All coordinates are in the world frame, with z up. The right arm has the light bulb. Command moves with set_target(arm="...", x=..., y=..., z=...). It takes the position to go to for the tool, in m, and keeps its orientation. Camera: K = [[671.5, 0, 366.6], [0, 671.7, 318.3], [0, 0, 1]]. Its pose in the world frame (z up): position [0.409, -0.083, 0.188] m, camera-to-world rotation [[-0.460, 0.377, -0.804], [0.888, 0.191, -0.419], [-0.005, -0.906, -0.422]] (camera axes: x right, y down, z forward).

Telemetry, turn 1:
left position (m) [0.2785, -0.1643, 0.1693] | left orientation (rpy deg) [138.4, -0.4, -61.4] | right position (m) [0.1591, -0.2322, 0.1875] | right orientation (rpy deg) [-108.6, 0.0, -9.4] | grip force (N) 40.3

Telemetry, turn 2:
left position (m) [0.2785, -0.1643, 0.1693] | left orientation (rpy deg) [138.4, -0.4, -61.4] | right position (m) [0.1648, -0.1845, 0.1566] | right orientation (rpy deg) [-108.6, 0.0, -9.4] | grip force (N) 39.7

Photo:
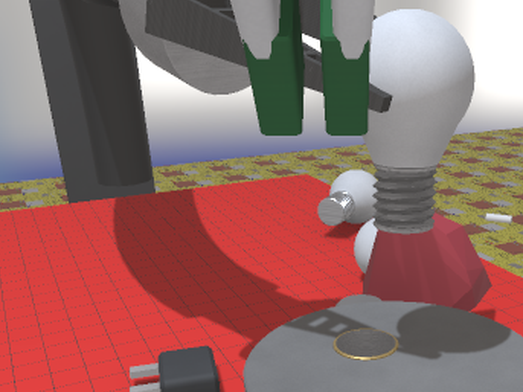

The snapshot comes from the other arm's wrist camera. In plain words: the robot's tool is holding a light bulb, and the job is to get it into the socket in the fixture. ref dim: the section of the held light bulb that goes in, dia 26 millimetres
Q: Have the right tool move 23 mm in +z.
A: set_target(arm="right", x=0.1648, y=-0.1845, z=0.1796)
